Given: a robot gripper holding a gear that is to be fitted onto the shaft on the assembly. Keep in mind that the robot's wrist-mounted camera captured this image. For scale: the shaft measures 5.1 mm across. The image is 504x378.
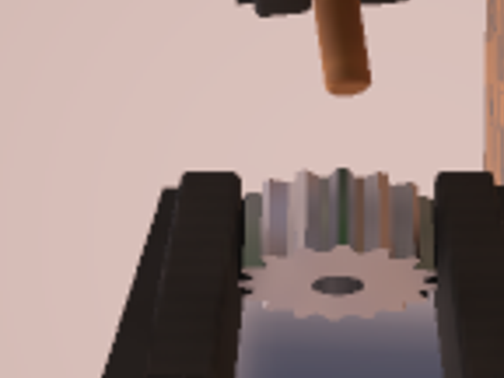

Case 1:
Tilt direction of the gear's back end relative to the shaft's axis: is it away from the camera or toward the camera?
toward
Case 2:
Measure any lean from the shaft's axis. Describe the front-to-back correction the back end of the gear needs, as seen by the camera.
Leaning away from the camera
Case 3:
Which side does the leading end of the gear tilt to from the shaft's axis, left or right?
right
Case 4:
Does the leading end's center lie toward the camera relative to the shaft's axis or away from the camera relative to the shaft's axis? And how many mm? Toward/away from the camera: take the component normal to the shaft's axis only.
5.5 mm away
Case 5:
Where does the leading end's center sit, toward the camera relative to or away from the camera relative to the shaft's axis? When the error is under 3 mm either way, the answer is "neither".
away
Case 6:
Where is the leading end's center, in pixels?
[337, 213]
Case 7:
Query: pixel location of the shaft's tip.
[349, 89]
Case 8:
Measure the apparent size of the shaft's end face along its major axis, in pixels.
39
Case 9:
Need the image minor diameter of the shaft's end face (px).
14
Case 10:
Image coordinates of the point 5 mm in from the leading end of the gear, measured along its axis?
[337, 255]
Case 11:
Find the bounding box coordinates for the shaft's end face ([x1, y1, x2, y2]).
[329, 81, 368, 96]
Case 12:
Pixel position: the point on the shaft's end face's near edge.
[348, 82]
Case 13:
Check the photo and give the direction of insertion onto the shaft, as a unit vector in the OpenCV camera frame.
[-0.14, -0.97, 0.21]
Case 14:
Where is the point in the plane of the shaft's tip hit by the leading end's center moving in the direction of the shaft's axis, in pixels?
[323, 109]
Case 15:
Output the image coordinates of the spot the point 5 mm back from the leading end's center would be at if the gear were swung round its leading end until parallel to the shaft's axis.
[343, 257]
